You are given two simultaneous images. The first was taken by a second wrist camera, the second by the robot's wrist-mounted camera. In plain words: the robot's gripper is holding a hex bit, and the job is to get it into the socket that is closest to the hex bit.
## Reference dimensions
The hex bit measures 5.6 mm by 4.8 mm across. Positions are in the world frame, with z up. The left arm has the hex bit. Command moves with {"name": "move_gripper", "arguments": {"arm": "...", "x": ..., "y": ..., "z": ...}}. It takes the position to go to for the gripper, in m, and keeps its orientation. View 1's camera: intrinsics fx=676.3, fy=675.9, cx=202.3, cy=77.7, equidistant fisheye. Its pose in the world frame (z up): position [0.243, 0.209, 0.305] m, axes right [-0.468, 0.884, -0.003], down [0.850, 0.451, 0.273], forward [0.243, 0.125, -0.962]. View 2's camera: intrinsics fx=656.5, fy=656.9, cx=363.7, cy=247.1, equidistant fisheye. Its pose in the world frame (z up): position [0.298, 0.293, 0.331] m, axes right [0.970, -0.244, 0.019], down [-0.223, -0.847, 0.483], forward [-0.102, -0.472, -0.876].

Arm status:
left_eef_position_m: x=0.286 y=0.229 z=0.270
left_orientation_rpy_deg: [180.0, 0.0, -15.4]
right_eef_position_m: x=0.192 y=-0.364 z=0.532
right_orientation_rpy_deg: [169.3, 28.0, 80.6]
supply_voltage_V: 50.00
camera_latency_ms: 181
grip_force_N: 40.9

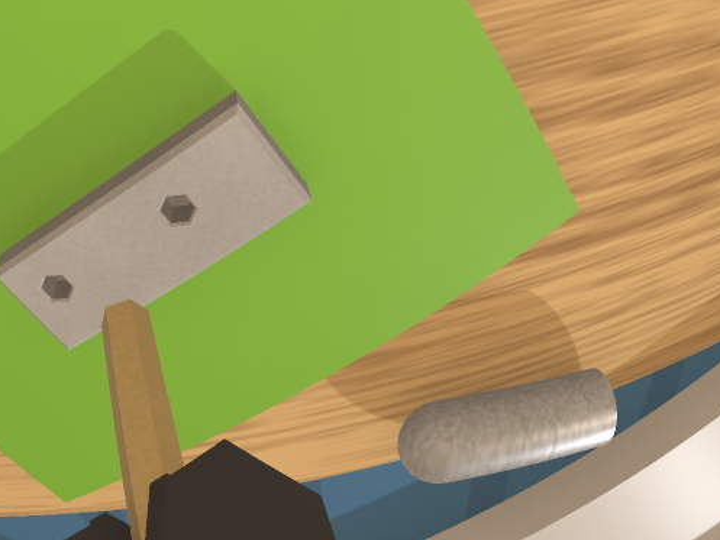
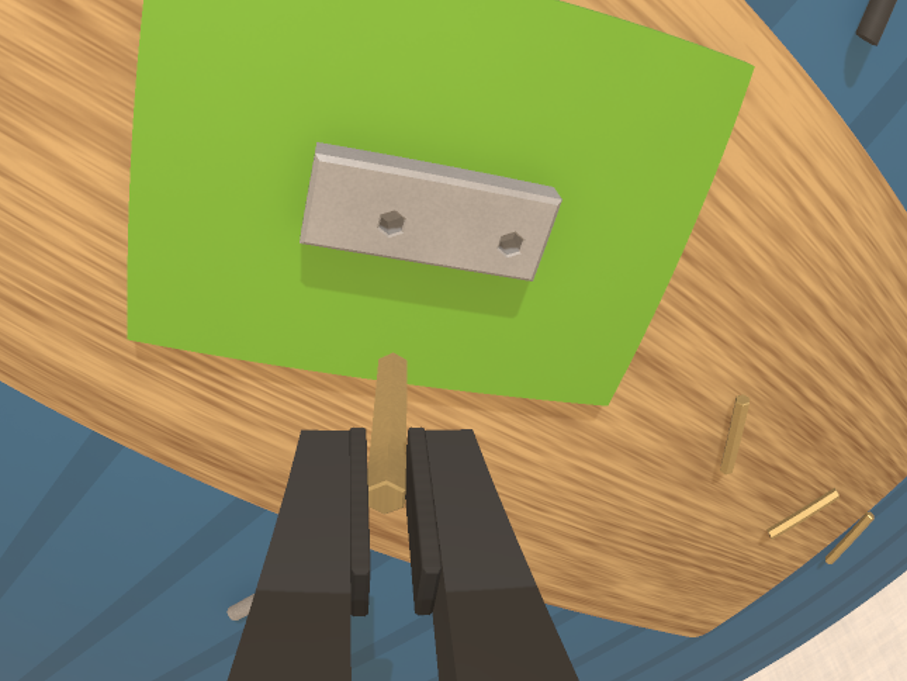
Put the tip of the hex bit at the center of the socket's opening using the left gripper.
{"name": "move_gripper", "arguments": {"arm": "left", "x": 0.290, "y": 0.236, "z": 0.231}}
